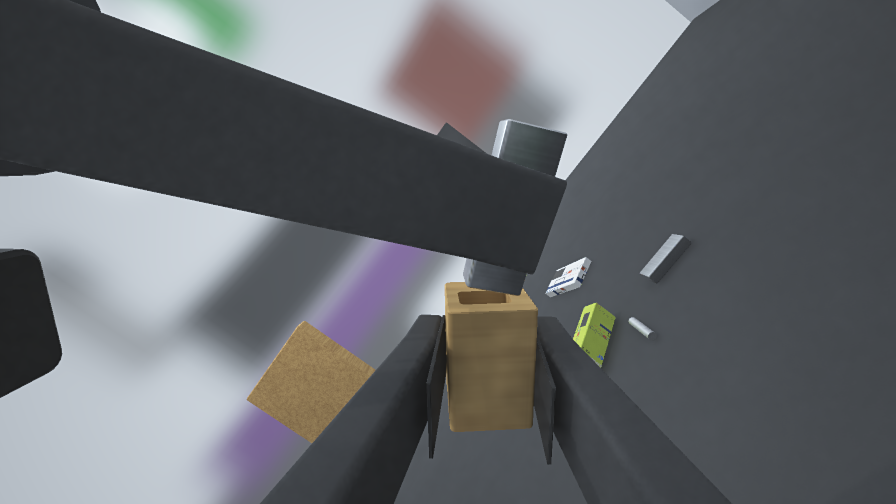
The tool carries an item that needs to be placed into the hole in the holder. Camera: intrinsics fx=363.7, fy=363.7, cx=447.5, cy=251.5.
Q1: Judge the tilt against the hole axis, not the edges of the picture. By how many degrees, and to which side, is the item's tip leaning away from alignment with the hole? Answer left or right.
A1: 14 degrees, left
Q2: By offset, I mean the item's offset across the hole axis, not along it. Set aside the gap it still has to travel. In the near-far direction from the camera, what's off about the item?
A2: It's too near the camera.
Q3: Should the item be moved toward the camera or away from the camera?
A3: away from the camera
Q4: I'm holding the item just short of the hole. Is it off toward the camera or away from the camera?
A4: It's off toward the camera.
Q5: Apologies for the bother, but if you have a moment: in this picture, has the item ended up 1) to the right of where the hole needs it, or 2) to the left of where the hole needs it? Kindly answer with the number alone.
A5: 1
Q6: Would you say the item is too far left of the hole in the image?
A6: No
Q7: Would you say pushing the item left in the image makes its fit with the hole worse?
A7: No
